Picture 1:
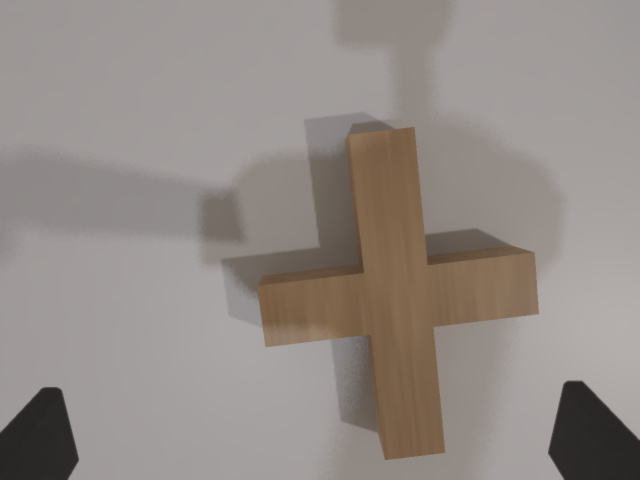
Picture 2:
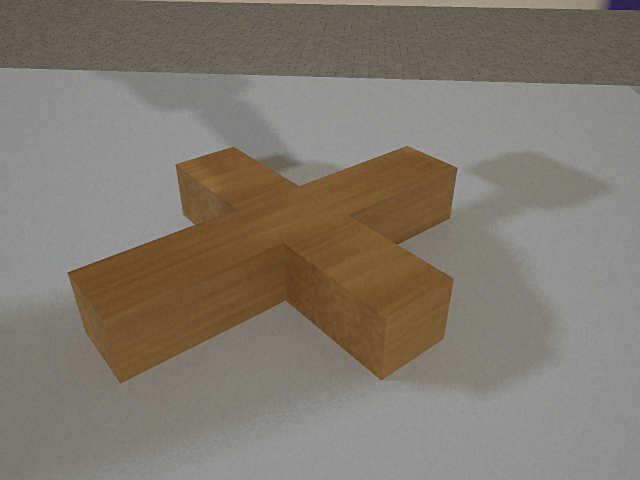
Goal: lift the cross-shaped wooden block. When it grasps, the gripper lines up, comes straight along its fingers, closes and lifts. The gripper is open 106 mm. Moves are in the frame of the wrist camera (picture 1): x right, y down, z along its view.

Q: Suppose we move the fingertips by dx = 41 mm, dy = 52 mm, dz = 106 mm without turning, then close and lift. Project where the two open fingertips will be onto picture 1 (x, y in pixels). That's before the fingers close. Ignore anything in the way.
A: (289, 449) and (529, 445)

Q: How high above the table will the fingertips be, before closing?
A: 9 mm

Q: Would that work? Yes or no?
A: Yes

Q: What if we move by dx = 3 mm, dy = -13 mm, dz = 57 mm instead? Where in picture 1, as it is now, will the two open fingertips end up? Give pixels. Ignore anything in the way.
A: (169, 321) and (481, 317)

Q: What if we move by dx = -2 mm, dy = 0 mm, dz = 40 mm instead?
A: (133, 374) and (482, 369)

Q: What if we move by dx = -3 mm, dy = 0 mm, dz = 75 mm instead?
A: (167, 347) and (448, 344)

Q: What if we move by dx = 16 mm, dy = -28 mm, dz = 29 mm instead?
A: (182, 284) and (560, 280)
